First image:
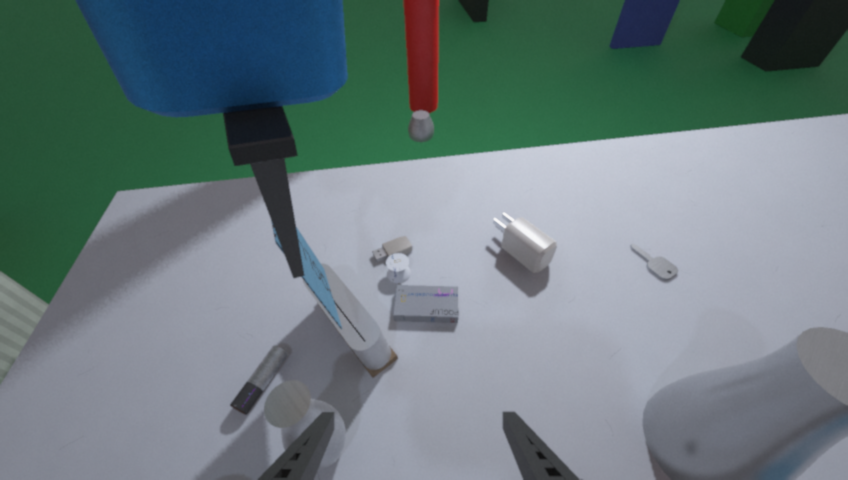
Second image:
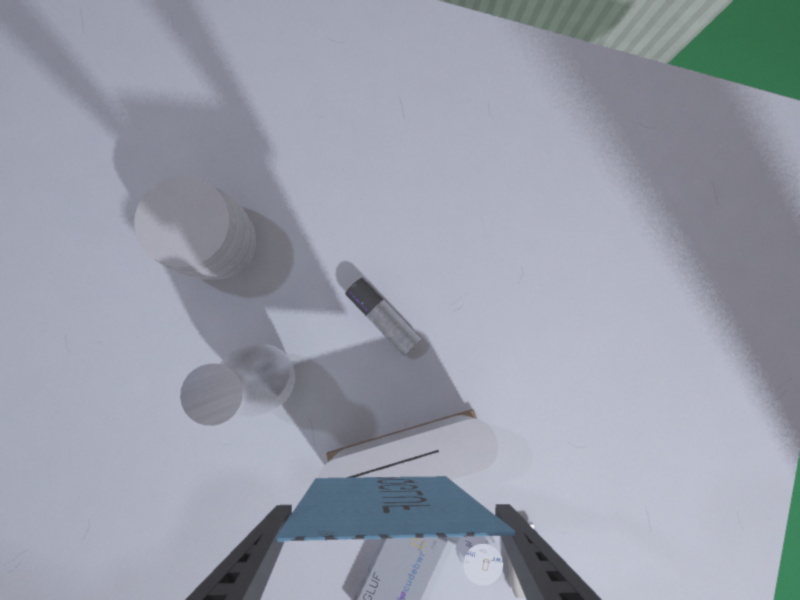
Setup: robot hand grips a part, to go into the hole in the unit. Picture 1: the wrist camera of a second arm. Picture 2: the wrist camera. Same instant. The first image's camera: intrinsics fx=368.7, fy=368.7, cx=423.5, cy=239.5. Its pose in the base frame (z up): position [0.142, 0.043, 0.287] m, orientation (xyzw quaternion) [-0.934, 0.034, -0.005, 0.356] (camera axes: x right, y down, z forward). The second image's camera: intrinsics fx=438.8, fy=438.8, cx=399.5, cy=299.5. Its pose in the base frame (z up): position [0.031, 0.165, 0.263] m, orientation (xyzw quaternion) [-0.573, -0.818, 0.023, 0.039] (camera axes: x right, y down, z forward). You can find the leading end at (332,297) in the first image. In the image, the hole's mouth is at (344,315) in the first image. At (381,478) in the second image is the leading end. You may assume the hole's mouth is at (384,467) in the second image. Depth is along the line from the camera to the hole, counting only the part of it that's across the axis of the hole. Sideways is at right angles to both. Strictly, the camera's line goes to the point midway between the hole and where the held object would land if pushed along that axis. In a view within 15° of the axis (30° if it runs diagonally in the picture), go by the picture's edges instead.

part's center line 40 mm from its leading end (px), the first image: (307,261)
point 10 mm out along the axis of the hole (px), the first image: (340,309)
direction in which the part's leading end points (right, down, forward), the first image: [0.18, 0.64, 0.75]
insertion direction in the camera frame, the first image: [0.12, 0.59, 0.80]
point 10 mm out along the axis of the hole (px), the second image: (383,470)
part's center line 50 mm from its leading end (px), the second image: (388,503)
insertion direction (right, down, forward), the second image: [0.00, 0.21, 0.98]
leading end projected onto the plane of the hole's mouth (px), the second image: (384,466)
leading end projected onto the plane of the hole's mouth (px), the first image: (344,315)

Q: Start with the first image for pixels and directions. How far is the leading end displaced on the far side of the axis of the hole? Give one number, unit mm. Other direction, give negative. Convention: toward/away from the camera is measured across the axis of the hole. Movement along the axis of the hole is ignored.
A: 0.0

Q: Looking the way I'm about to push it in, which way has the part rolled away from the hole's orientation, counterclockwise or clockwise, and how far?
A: Clockwise, 16°.

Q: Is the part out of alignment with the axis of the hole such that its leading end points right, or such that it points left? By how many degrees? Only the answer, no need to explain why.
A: right, 1 deg

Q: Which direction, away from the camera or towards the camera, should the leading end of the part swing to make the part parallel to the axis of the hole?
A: away
